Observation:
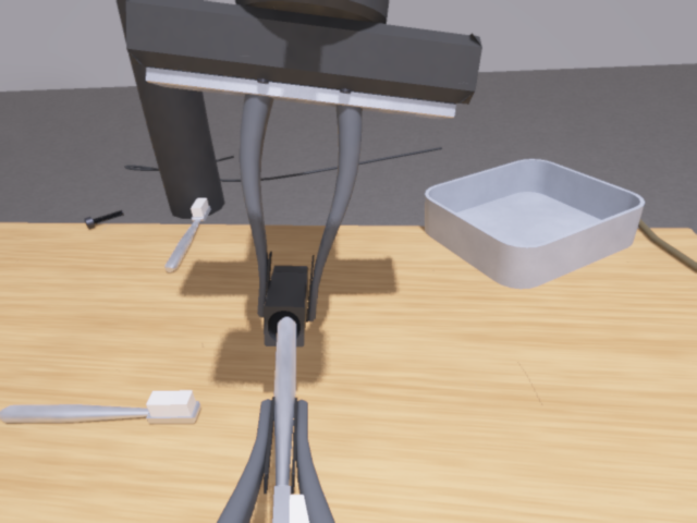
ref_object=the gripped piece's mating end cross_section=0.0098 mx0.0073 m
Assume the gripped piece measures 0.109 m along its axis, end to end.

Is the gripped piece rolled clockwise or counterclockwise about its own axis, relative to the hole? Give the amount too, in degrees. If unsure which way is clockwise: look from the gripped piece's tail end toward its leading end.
Clockwise, 2°
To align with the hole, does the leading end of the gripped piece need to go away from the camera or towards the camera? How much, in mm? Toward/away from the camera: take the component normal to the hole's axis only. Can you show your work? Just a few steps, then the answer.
Leading end at [286, 323], hole at [284, 327]
Gap along the axis ≈ 11.8 mm
Pushed straight in, it lands at [288, 309]
Its miss has a component of 18.4 px towards the camera
Scale that way ≈ 1.96 px/mm
Offset = 18.4 / 1.96 = 9.4 mm
Answer: Away, 9.4 mm
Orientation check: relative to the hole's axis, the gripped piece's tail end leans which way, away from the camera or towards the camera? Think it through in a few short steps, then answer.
If it were straight, the gripped piece would be seen about 31° from end-on
It's seen about 34° from end-on
Its tail end leans 34 - 31 = 3° away from the camera, so its leading end points towards the camera
Answer: Away
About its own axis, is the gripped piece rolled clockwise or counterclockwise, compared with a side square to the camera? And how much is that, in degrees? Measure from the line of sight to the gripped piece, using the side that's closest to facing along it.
0°
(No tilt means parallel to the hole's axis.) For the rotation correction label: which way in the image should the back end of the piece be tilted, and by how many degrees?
Left, 4°
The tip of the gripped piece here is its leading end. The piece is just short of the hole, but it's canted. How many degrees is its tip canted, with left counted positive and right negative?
+4°
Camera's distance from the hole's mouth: 22.1 cm
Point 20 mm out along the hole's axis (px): [280, 352]
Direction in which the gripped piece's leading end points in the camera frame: [-0.10, -0.45, 0.89]
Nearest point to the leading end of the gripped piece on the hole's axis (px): [281, 341]
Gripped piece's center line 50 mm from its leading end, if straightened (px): [274, 402]
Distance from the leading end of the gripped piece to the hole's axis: 9.4 mm
